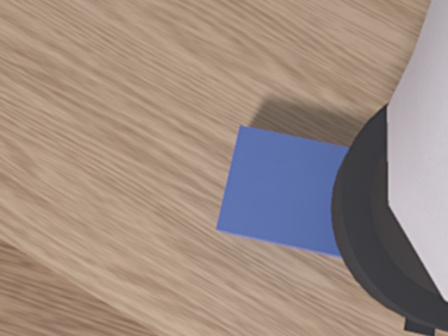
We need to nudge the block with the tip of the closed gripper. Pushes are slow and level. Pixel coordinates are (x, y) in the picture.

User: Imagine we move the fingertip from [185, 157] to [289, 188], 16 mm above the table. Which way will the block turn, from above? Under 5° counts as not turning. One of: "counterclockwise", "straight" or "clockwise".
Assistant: straight
